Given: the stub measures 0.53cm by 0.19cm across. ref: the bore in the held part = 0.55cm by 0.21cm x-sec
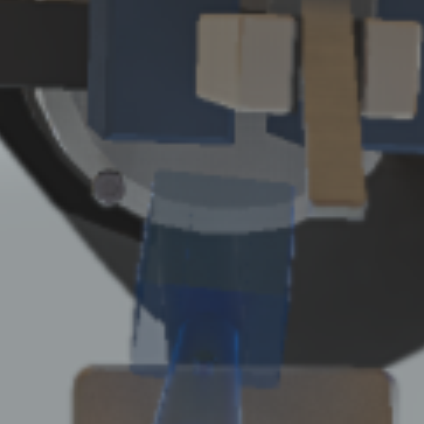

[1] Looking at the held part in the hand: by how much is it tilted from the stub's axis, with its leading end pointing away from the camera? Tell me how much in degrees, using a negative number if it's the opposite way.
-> 2
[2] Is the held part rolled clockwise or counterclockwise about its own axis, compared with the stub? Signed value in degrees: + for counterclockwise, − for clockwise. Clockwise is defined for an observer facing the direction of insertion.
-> -2
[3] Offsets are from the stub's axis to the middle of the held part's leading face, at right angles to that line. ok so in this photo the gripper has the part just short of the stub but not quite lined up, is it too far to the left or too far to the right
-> too far to the left
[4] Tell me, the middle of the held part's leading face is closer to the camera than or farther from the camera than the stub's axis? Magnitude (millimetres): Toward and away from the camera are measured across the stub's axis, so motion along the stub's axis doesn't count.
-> 0.4 mm closer
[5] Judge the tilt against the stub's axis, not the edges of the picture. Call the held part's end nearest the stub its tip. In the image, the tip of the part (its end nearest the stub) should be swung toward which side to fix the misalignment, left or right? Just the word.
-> left
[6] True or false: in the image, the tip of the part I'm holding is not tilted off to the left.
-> True
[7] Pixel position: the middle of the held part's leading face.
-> (221, 220)
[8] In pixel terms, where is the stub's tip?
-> (336, 211)
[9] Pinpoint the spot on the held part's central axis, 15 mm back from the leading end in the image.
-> (211, 309)
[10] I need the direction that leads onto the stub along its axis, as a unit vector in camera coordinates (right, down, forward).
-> [0.00, -0.69, 0.73]
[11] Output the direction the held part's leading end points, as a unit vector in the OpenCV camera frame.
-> [0.05, -0.66, 0.75]
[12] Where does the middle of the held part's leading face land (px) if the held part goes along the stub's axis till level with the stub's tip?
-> (221, 210)
